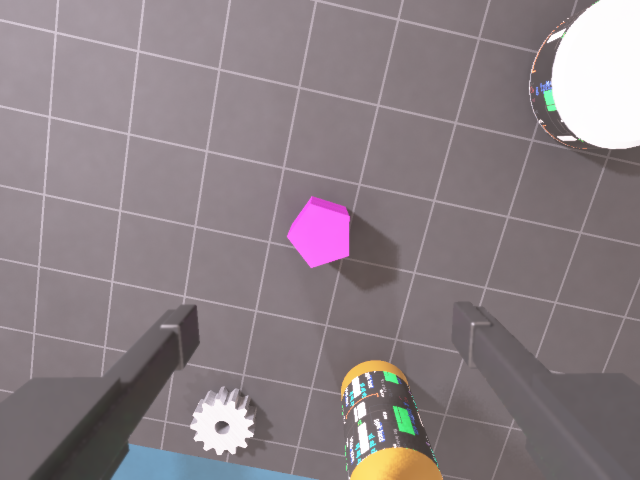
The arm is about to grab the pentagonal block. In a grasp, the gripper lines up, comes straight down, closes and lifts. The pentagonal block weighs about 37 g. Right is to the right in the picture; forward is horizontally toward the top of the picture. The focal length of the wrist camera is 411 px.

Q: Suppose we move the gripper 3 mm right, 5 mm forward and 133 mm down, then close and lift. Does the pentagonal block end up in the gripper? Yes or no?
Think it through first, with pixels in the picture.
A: Open fingertips: [262, 234] and [394, 233]
Their height above the table: 15 mm
Way in: clear.
The fingers overlap it by 27 mm from their tips.
Width at the pads: 36 mm
Once gripped, the pads press on it head-on.
Weight: about 37 g
Center of mass: [321, 229], 4 mm horizontally from the middle of where it's gripped
The pads can hold that.
Answer: Yes
